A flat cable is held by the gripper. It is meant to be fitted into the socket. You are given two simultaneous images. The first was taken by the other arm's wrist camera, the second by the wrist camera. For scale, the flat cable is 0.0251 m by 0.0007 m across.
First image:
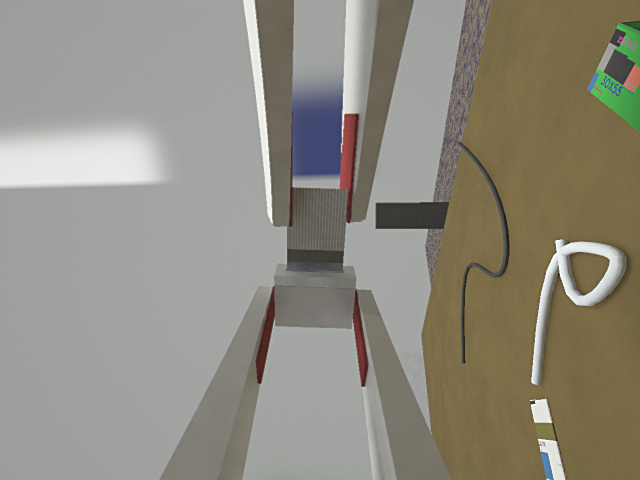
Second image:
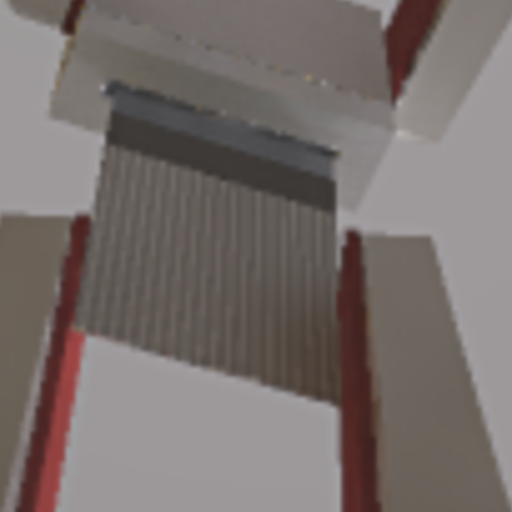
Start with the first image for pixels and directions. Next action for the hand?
It's lined up and straight, so push it straight in.

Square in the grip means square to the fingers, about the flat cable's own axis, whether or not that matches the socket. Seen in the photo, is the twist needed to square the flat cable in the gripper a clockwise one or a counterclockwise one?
It's a counterclockwise twist.

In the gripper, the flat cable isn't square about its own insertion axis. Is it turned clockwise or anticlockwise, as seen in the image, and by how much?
clockwise, 16.9°
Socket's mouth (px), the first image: [315, 270]
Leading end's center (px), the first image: [314, 269]
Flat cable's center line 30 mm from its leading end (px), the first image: [317, 205]
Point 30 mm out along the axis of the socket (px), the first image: [317, 206]
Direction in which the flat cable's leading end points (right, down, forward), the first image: [-0.04, 0.93, 0.37]
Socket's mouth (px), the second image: [221, 124]
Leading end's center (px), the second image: [224, 126]
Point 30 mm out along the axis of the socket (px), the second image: [210, 308]
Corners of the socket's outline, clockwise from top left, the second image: [108, 80], [338, 153], [331, 167], [102, 95]
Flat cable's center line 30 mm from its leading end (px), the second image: [214, 311]
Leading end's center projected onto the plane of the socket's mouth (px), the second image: [224, 124]
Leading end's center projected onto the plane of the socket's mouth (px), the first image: [314, 270]

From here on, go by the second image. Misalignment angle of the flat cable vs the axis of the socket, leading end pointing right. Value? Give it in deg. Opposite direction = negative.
-0.2
